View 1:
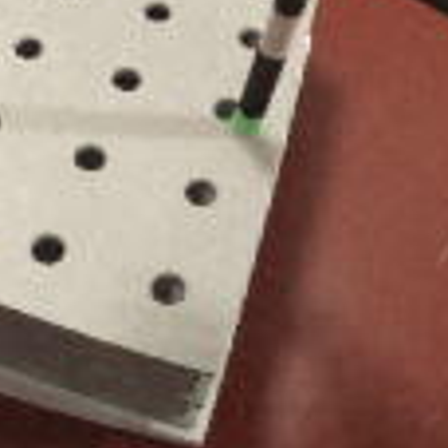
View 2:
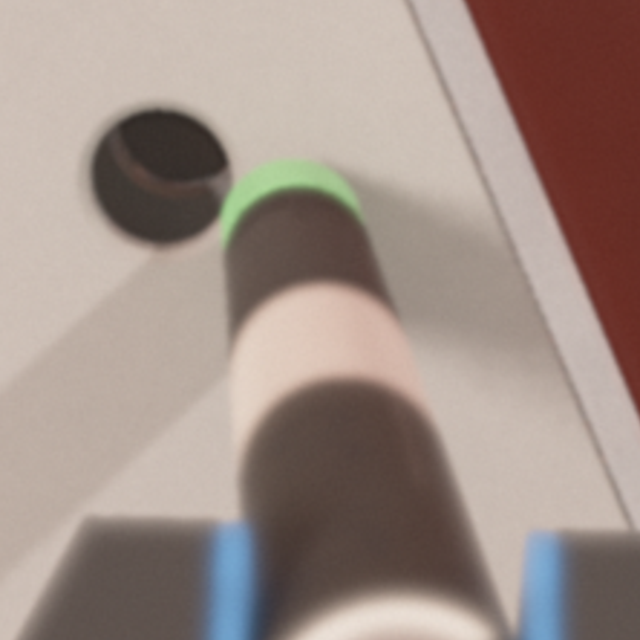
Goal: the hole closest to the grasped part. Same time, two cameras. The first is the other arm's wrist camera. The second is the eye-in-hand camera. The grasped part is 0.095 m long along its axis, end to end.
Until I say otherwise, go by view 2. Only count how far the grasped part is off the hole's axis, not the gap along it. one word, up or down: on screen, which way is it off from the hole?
down
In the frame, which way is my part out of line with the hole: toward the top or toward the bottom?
bottom
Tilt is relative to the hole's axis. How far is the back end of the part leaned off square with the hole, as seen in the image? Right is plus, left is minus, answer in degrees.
3°
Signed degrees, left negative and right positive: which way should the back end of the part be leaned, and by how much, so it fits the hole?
-3°
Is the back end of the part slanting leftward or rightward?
It slants rightward.
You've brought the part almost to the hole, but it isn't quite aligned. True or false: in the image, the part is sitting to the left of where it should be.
False
